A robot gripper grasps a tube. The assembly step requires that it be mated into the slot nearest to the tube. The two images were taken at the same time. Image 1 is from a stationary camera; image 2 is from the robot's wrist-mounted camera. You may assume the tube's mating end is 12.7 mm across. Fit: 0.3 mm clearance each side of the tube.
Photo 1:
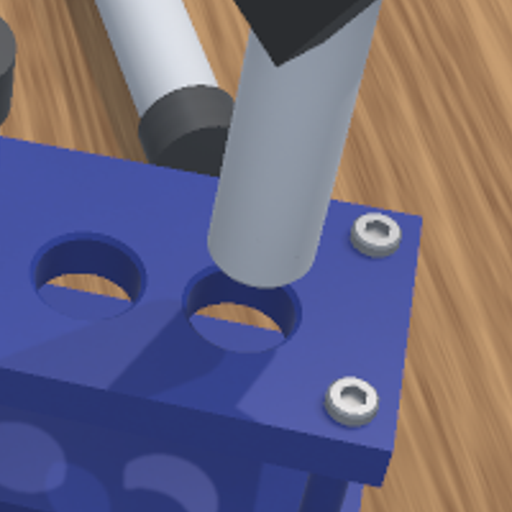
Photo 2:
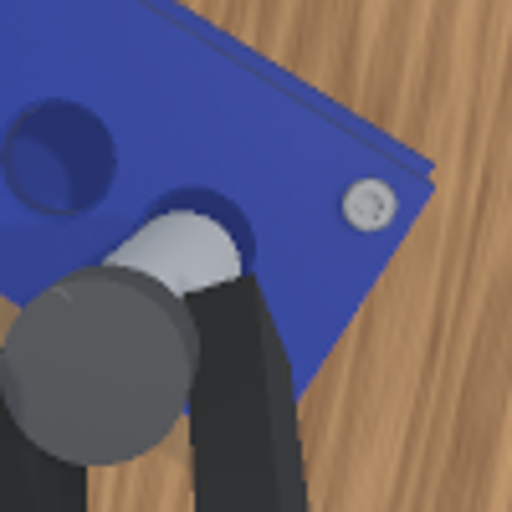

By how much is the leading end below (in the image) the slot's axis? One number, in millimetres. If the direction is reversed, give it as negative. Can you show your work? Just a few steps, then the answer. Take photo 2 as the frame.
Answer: Leading end at [184, 267], slot at [192, 249]
Gap along the axis ≈ 11.1 mm
Pushed straight in, it lands at [195, 254]
Its miss has a component of 5.6 px down in the image
Scale that way ≈ 8.46 px/mm
Offset = 5.6 / 8.46 = 0.7 mm
Final answer: +0.7
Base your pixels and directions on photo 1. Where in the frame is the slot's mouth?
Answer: [241, 306]
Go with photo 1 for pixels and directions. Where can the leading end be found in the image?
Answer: [259, 251]
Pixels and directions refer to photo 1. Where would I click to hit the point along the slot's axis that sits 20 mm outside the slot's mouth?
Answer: [265, 198]
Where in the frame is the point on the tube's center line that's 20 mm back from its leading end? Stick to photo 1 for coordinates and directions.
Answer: [286, 134]
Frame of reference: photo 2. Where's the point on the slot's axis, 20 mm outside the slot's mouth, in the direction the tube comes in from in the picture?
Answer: [170, 273]
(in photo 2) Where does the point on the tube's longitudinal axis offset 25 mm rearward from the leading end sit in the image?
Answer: [155, 301]
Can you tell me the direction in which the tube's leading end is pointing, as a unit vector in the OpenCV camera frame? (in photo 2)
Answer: [0.14, 0.01, 0.99]
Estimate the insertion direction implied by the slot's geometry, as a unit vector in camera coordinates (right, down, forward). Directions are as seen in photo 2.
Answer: [0.15, 0.00, 0.99]
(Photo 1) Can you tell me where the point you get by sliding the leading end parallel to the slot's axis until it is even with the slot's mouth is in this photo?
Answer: [246, 310]
